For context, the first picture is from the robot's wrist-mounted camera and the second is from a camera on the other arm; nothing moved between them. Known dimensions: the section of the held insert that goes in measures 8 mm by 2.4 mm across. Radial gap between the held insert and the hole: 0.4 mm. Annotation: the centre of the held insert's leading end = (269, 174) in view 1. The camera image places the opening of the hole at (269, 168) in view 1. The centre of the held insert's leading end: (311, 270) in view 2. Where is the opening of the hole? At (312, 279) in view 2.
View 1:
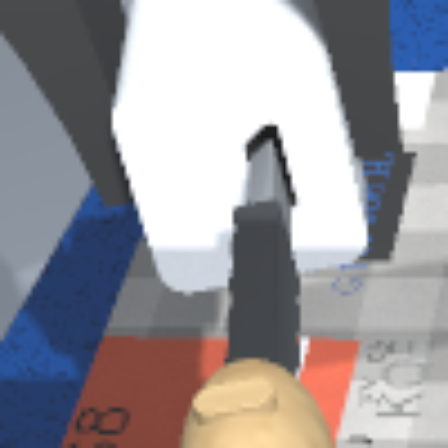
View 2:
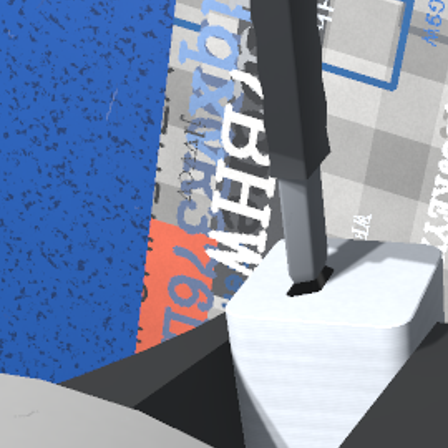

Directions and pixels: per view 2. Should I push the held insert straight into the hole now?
Yes. It's lined up and straight, so push it straight in.
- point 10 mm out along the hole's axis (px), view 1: (267, 229)
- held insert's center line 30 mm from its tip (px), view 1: (263, 379)
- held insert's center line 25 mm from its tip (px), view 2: (287, 29)
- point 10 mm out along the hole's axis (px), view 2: (303, 190)
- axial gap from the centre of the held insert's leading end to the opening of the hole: 1.0 mm
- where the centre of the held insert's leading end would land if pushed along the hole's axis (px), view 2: (312, 279)
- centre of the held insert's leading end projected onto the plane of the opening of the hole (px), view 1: (269, 168)
